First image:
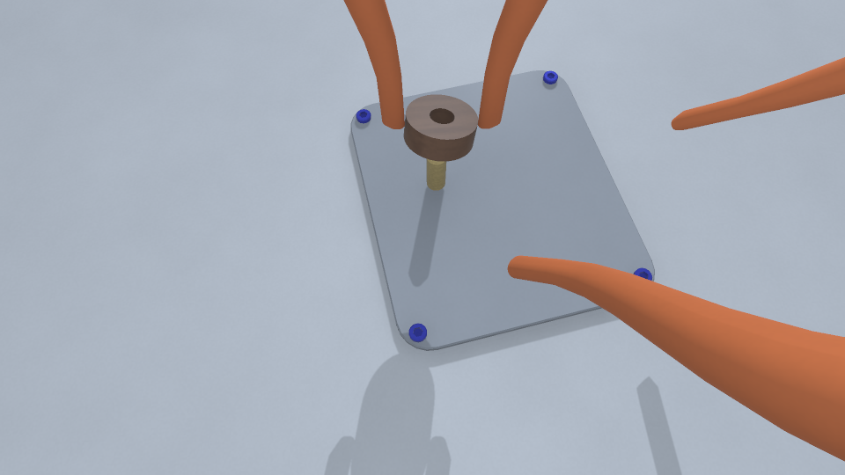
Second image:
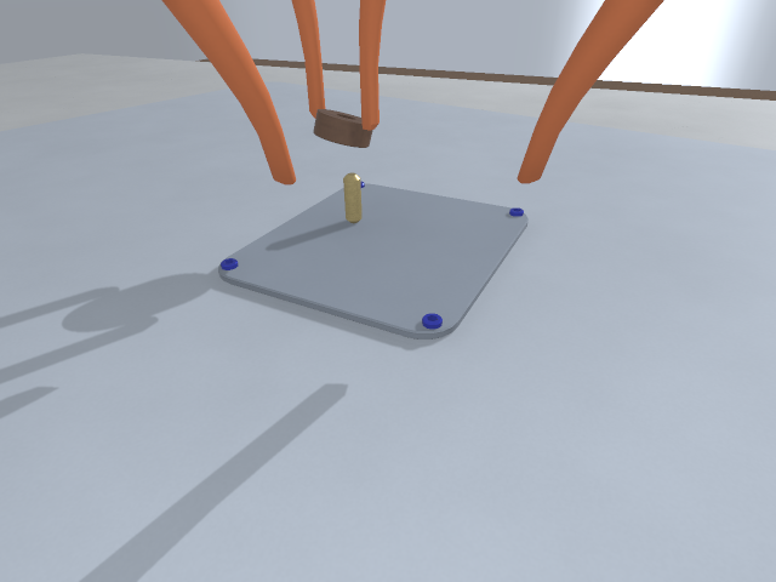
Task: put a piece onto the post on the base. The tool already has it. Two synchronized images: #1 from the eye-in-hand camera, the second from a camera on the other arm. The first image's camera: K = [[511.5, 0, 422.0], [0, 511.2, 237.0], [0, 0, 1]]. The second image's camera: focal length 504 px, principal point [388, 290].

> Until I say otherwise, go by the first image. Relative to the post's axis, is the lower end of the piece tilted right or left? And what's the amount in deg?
Left, 6.0 degrees

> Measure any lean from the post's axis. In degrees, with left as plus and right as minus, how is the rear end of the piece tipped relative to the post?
-6.0°

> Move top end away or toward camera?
toward

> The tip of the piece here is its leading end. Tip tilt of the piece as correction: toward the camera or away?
As correction, the tip should be tilted 15.3° away from the camera.

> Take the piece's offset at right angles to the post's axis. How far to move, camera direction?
4 mm away from the camera.

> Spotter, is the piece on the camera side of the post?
Yes

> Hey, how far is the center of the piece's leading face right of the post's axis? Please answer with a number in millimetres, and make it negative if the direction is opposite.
0

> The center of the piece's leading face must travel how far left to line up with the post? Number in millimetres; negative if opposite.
0
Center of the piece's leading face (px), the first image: [438, 138]
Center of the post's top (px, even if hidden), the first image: [436, 153]
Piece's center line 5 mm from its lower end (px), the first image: [440, 123]
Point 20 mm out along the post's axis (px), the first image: [437, 109]
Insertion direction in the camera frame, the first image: [0.01, 0.42, 0.91]
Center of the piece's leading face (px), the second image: [341, 139]
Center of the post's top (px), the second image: [351, 174]
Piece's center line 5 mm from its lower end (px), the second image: [344, 124]
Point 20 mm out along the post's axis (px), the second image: [348, 115]
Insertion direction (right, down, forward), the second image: [0.01, 0.85, 0.53]
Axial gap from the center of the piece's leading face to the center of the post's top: 13 mm
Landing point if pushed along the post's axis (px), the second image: [343, 177]
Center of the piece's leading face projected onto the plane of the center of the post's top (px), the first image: [437, 165]
